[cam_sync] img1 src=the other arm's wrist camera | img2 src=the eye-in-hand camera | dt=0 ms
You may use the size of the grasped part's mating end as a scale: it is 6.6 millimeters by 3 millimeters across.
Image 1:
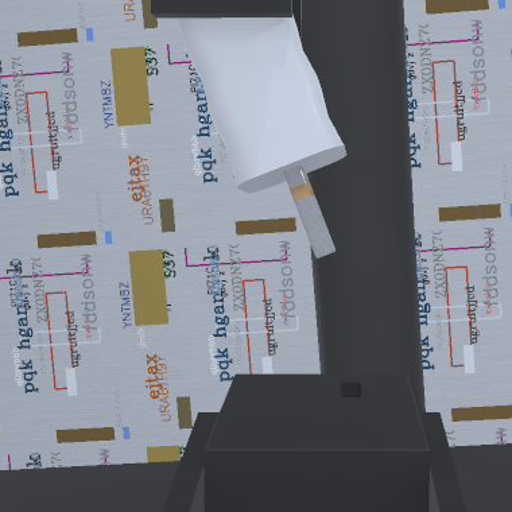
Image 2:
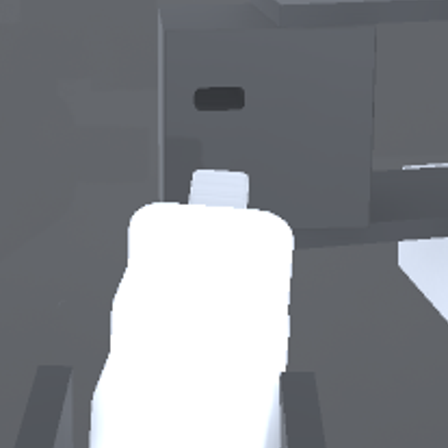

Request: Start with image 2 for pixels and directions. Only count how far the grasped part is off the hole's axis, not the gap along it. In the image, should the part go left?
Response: No
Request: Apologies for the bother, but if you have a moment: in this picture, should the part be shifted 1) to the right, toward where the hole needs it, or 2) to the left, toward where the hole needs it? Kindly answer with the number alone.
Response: 1
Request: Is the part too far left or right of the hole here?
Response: left
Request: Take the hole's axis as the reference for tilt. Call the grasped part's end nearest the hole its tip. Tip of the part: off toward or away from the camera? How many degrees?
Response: Toward, 18°
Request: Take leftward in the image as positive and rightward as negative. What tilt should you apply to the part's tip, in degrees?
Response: 15°
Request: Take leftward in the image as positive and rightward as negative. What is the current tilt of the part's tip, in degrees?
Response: -15°
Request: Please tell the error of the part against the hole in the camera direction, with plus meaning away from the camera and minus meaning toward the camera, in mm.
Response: +3 mm
